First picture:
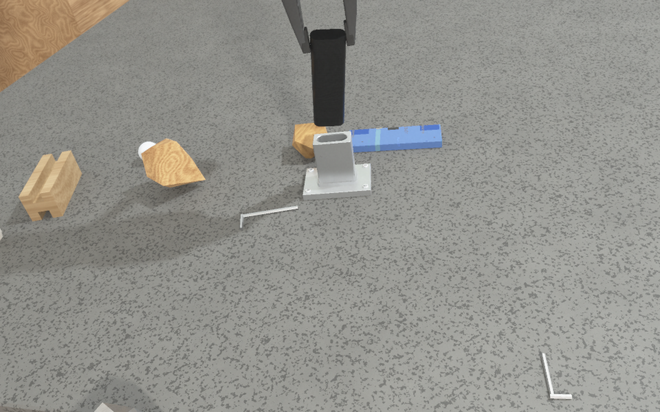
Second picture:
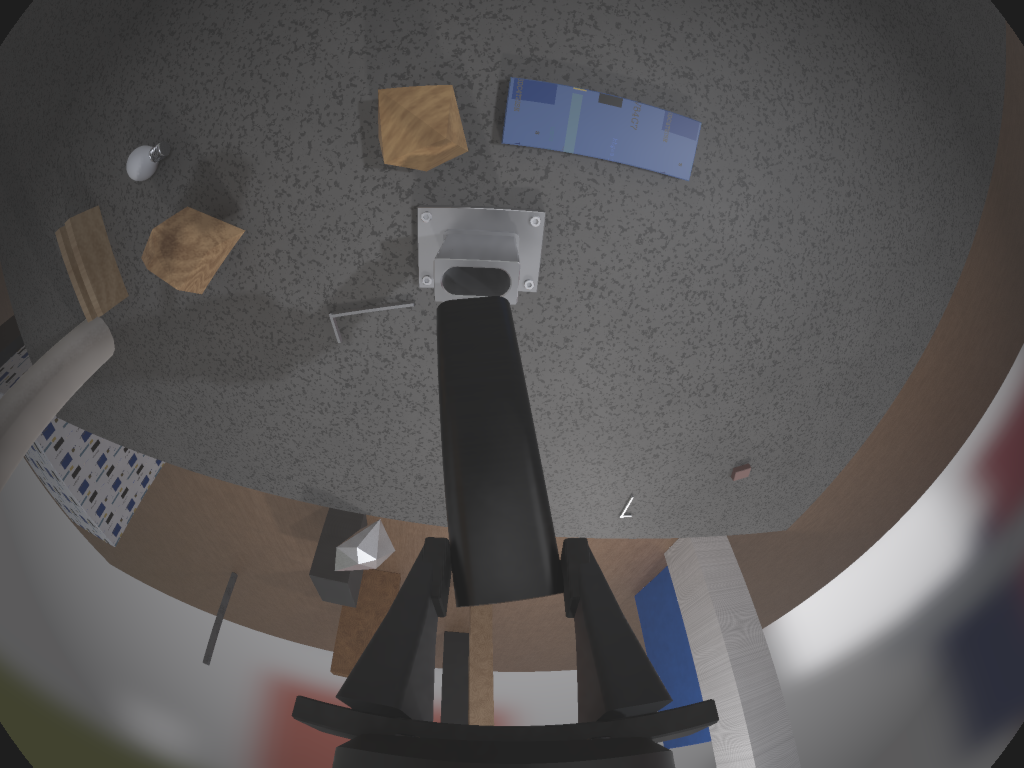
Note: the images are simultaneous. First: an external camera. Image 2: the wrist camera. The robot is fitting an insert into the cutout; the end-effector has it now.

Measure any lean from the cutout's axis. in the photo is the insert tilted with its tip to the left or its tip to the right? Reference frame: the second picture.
left
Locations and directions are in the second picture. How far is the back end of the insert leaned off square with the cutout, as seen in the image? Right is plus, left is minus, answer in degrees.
9°
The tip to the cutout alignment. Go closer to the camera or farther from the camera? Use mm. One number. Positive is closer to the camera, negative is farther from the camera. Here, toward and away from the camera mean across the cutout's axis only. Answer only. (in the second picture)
3.8
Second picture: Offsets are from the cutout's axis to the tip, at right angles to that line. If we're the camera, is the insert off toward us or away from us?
away from us
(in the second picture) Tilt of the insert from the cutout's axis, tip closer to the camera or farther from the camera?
closer
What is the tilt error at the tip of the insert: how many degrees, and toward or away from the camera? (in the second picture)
19° toward the camera
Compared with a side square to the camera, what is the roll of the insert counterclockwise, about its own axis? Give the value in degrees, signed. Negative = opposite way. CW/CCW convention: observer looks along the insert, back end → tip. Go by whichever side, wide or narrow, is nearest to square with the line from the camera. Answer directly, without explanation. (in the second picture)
-2
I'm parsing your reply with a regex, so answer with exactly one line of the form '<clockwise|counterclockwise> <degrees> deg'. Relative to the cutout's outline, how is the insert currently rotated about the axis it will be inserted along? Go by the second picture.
counterclockwise 4 deg
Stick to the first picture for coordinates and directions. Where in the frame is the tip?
(328, 121)
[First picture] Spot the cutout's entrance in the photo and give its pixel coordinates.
(331, 137)
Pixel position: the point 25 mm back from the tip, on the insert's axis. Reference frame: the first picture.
(328, 104)
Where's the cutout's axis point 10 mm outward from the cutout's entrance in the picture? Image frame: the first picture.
(330, 129)
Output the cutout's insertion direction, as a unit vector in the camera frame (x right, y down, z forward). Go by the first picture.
[0.13, 0.79, 0.59]
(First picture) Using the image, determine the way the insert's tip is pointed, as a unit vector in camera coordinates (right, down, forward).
[0.01, 0.55, 0.83]
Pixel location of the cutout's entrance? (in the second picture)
(476, 282)
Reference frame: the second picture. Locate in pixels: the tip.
(473, 309)
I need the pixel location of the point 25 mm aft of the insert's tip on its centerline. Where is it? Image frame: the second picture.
(478, 356)
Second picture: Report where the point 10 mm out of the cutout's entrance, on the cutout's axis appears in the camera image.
(475, 290)
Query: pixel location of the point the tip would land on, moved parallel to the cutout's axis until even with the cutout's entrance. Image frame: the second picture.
(475, 290)
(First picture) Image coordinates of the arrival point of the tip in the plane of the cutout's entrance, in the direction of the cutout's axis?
(331, 139)
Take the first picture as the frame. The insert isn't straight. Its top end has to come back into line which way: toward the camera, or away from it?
away
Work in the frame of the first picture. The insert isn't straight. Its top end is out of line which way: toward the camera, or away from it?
toward
